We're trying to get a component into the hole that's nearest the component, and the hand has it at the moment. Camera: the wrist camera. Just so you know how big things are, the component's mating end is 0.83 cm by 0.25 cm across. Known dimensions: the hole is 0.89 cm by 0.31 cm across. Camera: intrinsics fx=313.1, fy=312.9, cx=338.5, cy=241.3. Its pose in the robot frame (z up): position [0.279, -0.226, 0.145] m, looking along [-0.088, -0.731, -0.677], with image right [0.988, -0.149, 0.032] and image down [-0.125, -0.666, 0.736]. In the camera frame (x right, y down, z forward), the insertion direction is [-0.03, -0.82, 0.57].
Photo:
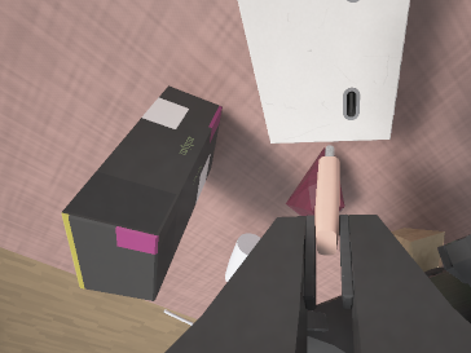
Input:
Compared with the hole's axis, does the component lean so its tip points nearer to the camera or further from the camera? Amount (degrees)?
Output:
Further, 3°
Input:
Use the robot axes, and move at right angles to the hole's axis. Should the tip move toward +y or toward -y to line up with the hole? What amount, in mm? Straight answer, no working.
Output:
+y, 4 mm
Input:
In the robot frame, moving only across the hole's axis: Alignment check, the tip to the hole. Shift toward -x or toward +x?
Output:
+x
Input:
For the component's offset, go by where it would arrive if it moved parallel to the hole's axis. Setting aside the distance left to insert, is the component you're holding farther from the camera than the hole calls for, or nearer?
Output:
Farther
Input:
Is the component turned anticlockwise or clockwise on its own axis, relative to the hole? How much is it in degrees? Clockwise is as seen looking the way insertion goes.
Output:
Clockwise, 1°
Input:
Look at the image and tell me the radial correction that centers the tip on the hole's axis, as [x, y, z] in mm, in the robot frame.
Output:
[7.9, 3.9, 0.7]
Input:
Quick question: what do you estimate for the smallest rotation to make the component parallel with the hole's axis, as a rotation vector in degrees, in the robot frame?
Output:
[3, 2, 0]
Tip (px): (330,156)
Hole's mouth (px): (351,104)
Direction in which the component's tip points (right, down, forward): [0.01, -0.79, 0.62]
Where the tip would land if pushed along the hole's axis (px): (329,119)
